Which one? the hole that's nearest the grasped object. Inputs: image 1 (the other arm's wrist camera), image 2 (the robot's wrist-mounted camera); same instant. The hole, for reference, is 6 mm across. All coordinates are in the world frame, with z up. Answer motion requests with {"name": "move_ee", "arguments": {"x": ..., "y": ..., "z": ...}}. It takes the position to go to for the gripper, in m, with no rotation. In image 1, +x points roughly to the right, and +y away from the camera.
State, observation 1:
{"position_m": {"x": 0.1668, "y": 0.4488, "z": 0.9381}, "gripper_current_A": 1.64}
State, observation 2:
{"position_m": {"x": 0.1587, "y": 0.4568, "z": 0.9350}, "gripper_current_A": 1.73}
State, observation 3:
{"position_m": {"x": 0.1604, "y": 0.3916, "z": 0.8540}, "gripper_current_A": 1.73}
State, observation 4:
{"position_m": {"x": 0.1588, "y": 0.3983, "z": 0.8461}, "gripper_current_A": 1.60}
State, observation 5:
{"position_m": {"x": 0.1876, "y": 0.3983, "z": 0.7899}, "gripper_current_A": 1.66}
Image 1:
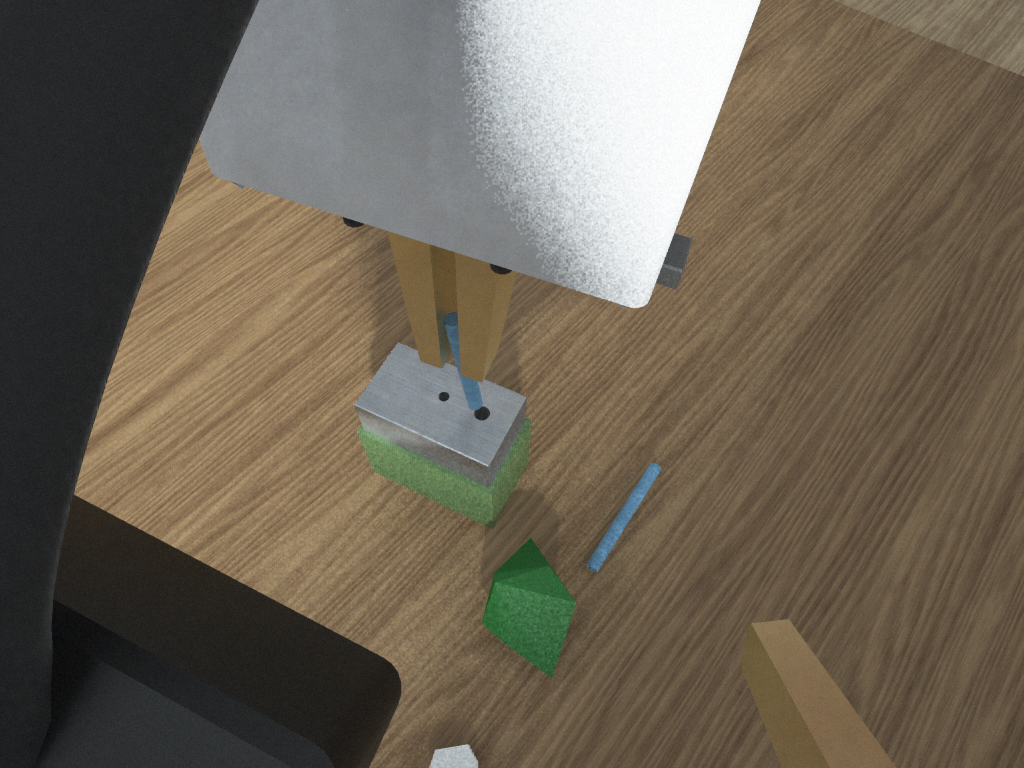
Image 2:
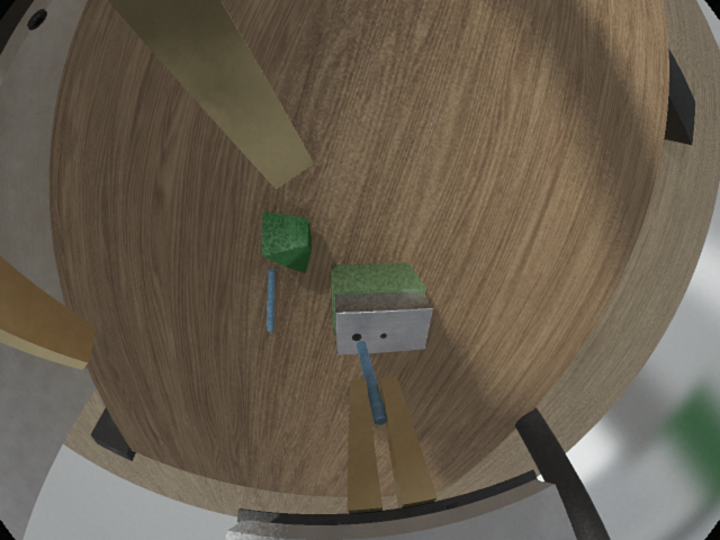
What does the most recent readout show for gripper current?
1.66 A
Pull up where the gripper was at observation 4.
{"x": 0.1588, "y": 0.3983, "z": 0.8461}
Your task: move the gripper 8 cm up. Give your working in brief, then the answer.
Now at {"x": 0.1876, "y": 0.3983, "z": 0.7899}
Move by {"x": 0.0000, "y": 0.0000, "z": 0.0800}
x: 0.1876 + 0.0000 = 0.1876
y: 0.3983 + 0.0000 = 0.3983
z: 0.7899 + 0.0800 = 0.8699
=> {"name": "move_ee", "arguments": {"x": 0.1876, "y": 0.3983, "z": 0.8699}}
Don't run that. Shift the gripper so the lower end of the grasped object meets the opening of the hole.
{"name": "move_ee", "arguments": {"x": 0.1898, "y": 0.3989, "z": 0.7813}}
